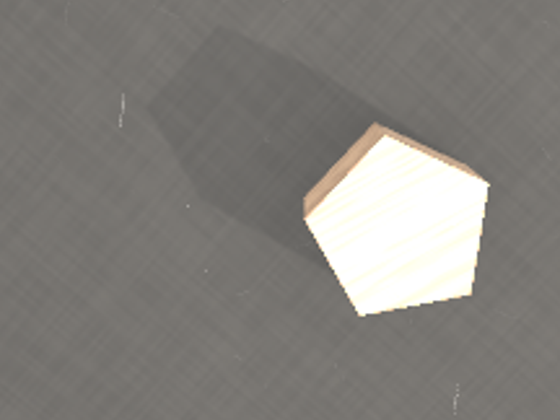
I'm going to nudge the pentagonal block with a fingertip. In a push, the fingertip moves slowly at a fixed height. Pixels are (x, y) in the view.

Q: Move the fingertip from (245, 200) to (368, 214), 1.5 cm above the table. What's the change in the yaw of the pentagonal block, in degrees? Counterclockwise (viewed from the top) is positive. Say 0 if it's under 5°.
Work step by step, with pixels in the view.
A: In the view, it goes mostly right.
The center of mass is at (395, 218).
The push's line passes through the center of mass.
Pushing right, through the center of mass, slides it with almost no turn.
Answer: 0
